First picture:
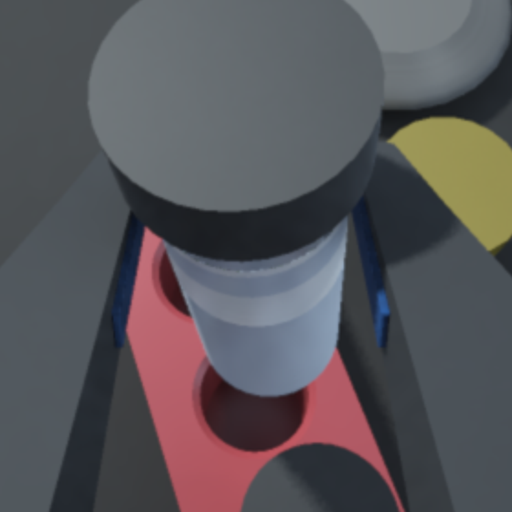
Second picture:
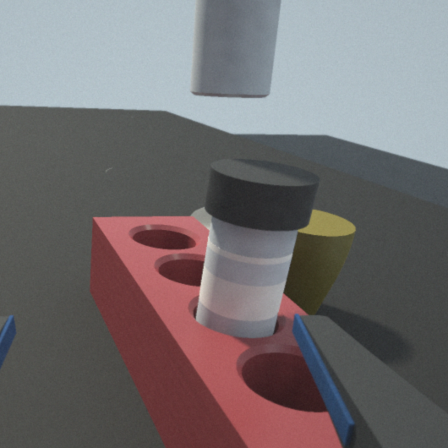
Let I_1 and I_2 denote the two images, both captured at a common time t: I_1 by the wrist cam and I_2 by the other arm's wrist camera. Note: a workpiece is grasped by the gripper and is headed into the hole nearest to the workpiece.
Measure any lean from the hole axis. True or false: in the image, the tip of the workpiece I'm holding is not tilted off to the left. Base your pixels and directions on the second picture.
True
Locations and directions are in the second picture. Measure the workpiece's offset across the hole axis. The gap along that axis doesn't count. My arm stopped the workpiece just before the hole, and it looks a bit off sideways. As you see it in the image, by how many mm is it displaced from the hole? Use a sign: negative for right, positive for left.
-2.6 mm
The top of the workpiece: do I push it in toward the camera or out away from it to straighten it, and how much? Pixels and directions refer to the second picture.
In toward the camera, 3 degrees
